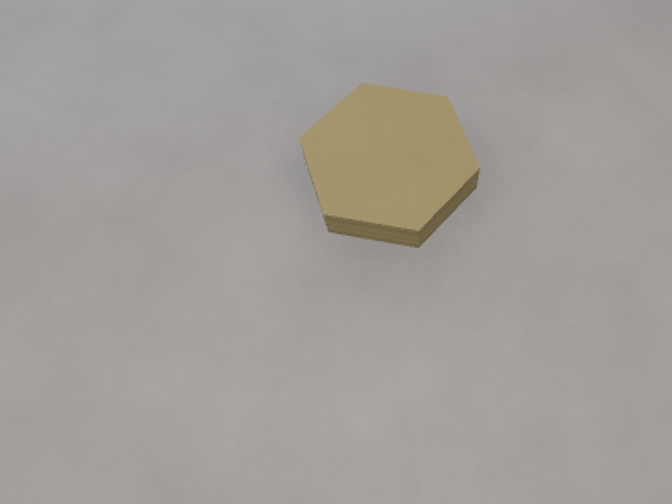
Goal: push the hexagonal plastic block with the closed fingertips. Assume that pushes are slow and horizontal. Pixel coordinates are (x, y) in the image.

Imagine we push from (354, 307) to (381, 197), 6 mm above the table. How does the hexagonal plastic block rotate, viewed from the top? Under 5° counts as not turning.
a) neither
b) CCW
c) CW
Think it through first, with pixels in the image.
In the image, it goes mostly up.
The center of mass is at (389, 163).
The push's line passes through the center of mass.
Pushing up, through the center of mass, slides it with almost no turn.
Answer: a
